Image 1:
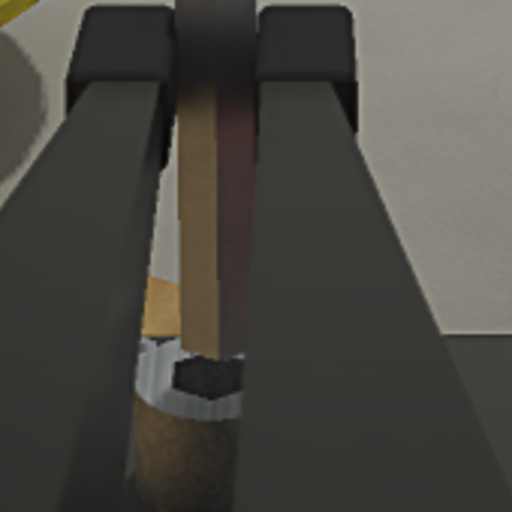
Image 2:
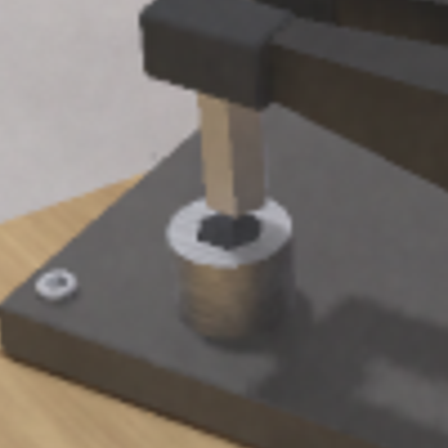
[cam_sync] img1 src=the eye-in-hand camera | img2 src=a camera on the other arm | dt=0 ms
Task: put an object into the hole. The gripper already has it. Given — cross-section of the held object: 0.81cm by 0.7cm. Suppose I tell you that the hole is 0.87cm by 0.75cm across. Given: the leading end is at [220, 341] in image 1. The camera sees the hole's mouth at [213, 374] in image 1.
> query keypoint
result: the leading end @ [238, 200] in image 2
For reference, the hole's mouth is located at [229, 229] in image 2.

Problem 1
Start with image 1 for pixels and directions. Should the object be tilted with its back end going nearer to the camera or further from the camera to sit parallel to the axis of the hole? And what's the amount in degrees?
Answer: 0°
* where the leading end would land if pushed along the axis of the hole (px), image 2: [240, 228]
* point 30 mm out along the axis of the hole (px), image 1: [209, 72]
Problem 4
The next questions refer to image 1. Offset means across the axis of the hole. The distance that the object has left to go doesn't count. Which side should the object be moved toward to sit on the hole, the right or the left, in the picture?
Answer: left
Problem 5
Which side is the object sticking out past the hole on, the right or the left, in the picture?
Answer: right
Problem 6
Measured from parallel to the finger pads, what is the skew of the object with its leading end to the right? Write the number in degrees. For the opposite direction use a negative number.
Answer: 0
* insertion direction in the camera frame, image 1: [0.00, 0.97, 0.24]
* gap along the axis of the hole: 0.004 m
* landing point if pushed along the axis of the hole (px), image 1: [220, 381]
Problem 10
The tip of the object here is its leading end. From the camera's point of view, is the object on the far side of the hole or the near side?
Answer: The near side
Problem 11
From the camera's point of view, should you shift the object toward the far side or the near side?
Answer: The far side
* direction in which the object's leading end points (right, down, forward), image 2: [0.06, 0.82, 0.57]
